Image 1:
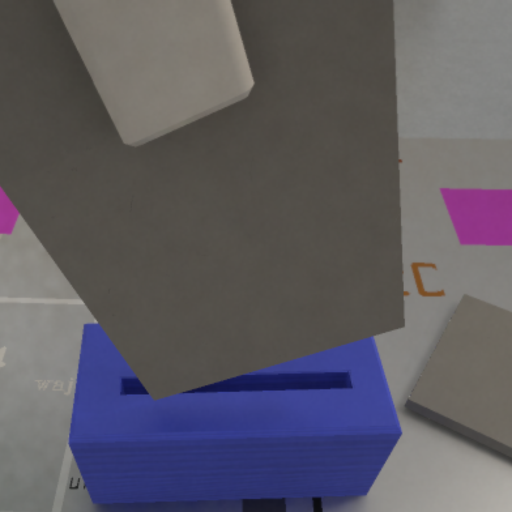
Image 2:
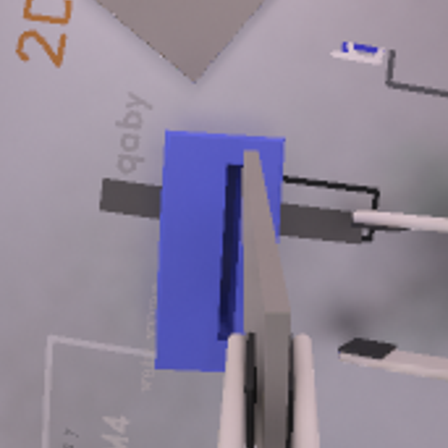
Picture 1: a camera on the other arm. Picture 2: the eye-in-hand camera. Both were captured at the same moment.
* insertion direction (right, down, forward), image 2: [-0.14, 0.03, 0.99]
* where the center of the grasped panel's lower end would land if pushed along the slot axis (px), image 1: (265, 396)
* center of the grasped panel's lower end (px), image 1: (271, 358)
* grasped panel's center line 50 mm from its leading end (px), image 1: (212, 195)
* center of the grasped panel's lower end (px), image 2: (250, 241)
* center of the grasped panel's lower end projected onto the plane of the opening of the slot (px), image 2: (246, 234)
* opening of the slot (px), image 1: (236, 382)
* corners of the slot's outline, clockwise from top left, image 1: (121, 377), (349, 370), (353, 387), (120, 394)
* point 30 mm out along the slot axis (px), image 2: (235, 271)
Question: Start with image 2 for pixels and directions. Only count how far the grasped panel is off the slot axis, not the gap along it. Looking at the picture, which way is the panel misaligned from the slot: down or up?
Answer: Up
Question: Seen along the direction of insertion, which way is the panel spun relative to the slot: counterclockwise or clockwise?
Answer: It's spun counterclockwise.
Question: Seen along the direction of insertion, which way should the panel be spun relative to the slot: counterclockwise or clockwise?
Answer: It should be spun clockwise.
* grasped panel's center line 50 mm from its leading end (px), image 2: (260, 326)
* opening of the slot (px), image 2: (230, 255)
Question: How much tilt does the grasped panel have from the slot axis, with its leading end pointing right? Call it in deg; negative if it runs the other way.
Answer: 1
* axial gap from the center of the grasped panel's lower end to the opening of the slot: 16.8 mm
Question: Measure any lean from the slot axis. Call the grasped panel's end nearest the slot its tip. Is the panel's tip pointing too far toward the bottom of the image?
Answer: No
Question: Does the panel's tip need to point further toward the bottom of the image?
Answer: Yes
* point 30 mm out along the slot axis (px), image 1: (242, 307)
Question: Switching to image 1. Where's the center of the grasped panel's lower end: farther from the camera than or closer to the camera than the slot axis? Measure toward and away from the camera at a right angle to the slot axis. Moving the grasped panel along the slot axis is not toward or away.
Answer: closer
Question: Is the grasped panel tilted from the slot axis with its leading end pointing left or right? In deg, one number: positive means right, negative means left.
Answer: 18
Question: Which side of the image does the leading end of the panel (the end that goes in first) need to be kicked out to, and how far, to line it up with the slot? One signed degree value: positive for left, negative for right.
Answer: 18°
